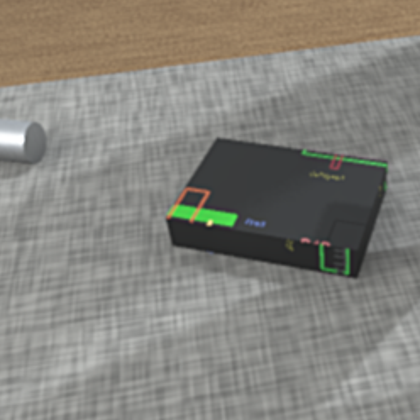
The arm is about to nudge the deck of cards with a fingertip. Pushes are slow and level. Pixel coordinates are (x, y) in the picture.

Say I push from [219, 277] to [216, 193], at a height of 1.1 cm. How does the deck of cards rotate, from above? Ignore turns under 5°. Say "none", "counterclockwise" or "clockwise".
clockwise
